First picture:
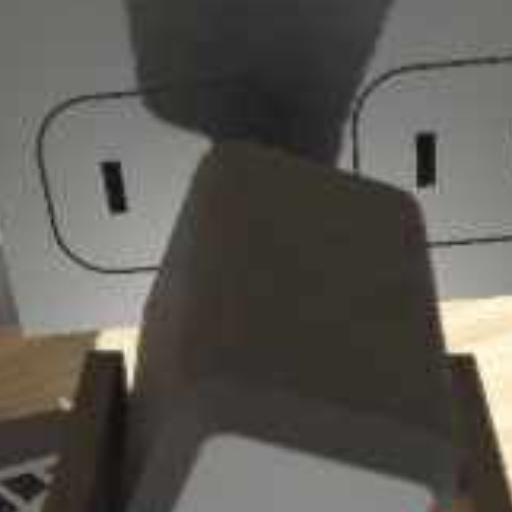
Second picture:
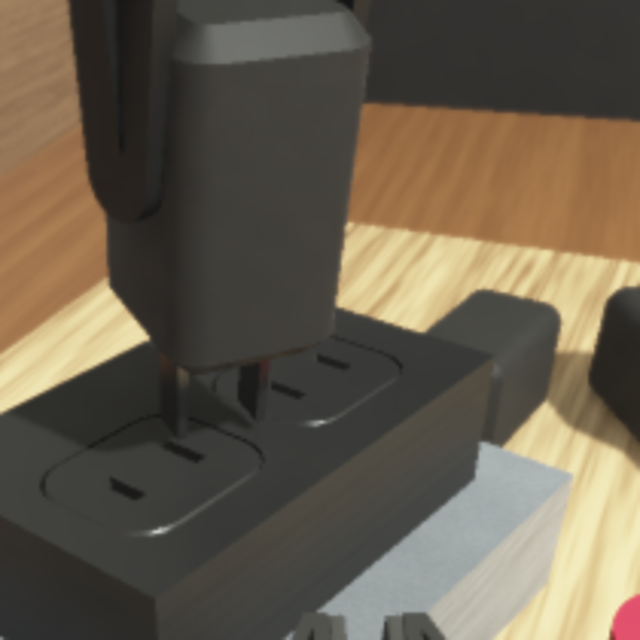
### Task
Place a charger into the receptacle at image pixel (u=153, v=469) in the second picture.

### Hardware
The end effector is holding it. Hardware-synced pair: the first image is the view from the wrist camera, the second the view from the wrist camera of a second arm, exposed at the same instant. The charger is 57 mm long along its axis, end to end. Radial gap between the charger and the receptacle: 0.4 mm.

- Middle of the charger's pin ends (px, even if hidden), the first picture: [278, 178]
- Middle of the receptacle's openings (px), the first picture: [167, 182]
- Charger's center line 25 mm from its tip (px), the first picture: [278, 309]
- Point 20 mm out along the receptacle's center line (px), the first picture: [156, 267]
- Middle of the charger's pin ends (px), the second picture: [212, 420]
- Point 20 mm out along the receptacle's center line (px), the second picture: [145, 338]
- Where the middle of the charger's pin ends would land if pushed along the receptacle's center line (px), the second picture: [212, 432]
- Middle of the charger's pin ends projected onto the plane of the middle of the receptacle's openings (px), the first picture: [278, 170]
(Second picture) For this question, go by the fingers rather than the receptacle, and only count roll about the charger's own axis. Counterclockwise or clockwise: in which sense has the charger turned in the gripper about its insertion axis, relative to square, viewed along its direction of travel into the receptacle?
Clockwise
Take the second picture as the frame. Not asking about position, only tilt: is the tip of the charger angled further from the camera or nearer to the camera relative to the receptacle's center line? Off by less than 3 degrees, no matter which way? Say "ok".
Further
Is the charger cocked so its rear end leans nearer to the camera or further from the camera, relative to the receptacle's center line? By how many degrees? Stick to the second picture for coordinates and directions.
Nearer, 5 degrees
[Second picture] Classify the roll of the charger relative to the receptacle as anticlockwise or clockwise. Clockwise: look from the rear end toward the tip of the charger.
Clockwise
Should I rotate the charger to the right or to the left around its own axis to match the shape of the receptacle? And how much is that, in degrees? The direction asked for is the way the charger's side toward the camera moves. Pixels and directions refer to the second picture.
Right, 25 degrees
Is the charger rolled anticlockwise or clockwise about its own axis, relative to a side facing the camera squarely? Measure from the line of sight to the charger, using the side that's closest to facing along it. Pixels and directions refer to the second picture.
Anticlockwise
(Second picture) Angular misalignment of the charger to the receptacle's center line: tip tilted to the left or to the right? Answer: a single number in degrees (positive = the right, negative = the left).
-3
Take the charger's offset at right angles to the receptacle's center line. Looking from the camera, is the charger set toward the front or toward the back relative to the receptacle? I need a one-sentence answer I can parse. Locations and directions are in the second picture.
It is set toward the back.
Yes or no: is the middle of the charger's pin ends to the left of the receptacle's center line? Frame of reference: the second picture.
No
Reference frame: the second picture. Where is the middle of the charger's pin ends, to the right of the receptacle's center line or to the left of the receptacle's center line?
Right
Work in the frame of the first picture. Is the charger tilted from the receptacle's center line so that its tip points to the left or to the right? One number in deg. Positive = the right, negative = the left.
1
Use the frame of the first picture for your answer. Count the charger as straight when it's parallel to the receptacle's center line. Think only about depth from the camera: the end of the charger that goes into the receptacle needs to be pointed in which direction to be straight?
Away from the camera
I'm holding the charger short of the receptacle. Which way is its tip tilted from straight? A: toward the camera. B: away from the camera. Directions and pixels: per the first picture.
A
